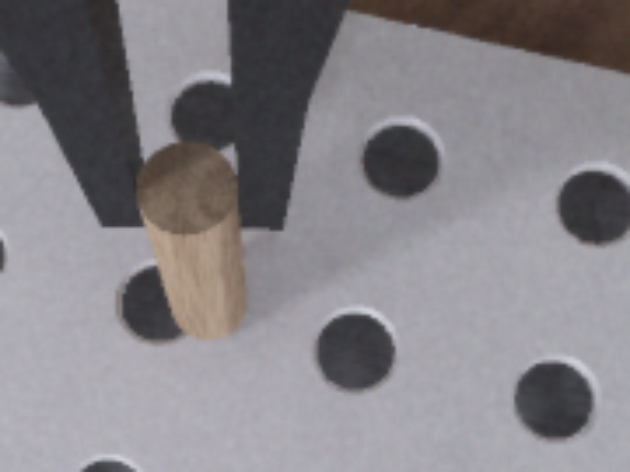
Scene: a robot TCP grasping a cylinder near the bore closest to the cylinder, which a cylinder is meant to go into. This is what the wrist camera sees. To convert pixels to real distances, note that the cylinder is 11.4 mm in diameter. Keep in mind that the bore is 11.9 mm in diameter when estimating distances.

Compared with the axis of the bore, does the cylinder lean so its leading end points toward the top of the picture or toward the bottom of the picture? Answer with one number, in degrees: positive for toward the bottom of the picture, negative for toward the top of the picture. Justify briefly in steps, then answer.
Leading end at (209, 304)
30 mm back along its center line: (194, 226)
If it were straight, that would be at (195, 260)
The difference has a component of 34.3 px toward the top of the picture
At about 8.02 px/mm, that's 34.3 / 8.02 = 4.3 mm
Its rear end leans asin(4.3 / 30) = 8° that way, so its leading end points toward the bottom of the picture
Answer: +8
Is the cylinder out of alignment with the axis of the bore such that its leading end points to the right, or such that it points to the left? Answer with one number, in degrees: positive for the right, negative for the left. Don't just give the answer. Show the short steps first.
Leading end at (209, 304)
30 mm back along its center line: (194, 226)
If it were straight, that would be at (195, 260)
The difference has a component of 1.8 px to the left
At about 8.2 px/mm, that's 1.8 / 8.2 = 0.2 mm
Its rear end leans asin(0.2 / 30) = 0° that way
Answer: 0
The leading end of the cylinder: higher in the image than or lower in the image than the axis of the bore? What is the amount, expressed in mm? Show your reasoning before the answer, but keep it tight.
Leading end at (209, 304), bore at (158, 301)
Gap along the axis ≈ 1.0 mm
Pushed straight in, it lands at (209, 305)
Its miss has a component of 3.4 px toward the bottom of the picture
Scale that way ≈ 6.52 px/mm
Offset = 3.4 / 6.52 = 0.5 mm
Answer: 0.5 mm lower
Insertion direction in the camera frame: [0.02, 0.12, 0.99]
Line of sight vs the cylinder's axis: 19°
